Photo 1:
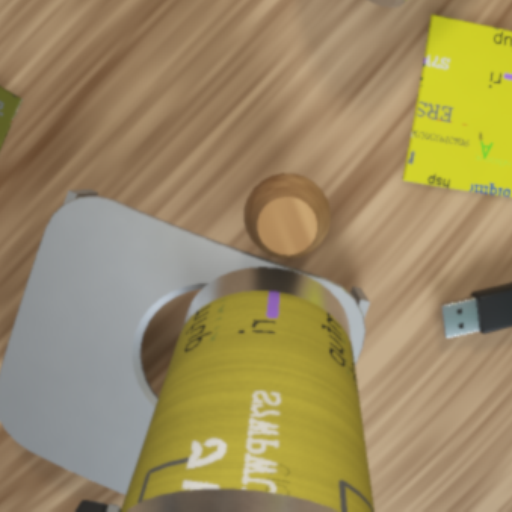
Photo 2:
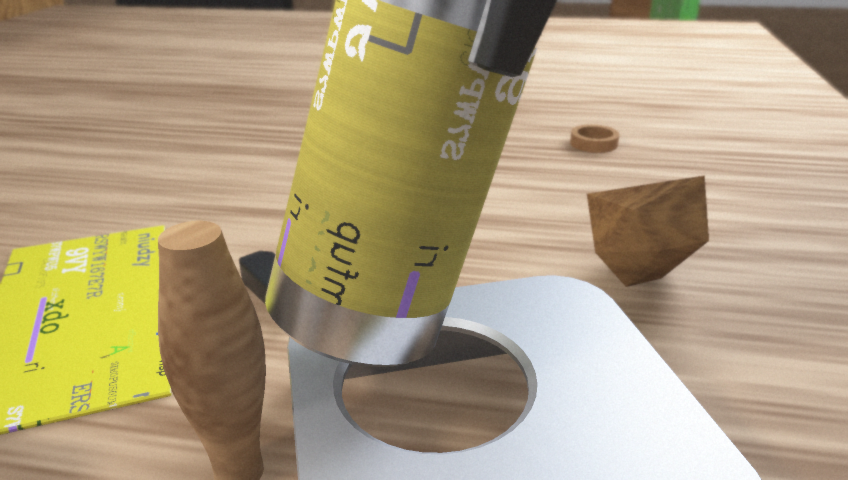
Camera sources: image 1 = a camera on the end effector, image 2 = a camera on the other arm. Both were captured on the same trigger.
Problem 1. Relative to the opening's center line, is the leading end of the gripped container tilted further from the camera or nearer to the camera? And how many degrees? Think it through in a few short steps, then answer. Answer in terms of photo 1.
If it were straight, the gripped container would be seen about 16° from end-on
It's seen about 35° from end-on
Its back end leans 35 - 16 = 19° further from the camera, so its leading end points nearer to the camera
Final answer: Nearer, 19 deg

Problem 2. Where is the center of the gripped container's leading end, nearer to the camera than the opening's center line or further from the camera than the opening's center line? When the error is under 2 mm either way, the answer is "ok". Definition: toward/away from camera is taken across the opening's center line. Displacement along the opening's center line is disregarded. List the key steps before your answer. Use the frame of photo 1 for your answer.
Photo 1: leading end at (267, 330), opening at (217, 363)
Photo 2: leading end at (351, 321), opening at (434, 376)
Let g be the gap along the axis, d the offset away from photo 1's camera, and s the offset to the right in photo 1
s ≈ 11.3 mm
In photo 1 it looks -13.2 mm out along the axis: 0.34 g + 0.94 d - 0.08 s = -13.2
In photo 2 it looks 13.5 mm out along the axis: 0.76 g + 0.21 d + 0.62 s = 13.5
Solving: g = 13.5 mm, d = -18.0 mm
Final answer: Nearer

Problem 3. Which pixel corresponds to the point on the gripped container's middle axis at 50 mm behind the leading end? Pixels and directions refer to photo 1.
(255, 463)

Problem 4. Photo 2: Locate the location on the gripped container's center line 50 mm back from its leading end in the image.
(406, 130)

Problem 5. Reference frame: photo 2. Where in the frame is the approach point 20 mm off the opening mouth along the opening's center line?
(434, 311)

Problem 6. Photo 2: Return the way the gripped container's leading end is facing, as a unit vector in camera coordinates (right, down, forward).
[-0.29, 0.90, 0.33]

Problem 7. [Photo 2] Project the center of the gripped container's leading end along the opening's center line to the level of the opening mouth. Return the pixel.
(354, 363)

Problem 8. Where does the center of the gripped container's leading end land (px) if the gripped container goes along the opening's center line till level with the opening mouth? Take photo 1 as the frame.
(269, 318)

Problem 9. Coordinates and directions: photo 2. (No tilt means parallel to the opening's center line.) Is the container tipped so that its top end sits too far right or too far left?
right

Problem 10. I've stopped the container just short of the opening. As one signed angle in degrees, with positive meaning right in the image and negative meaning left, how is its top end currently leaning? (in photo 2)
18°
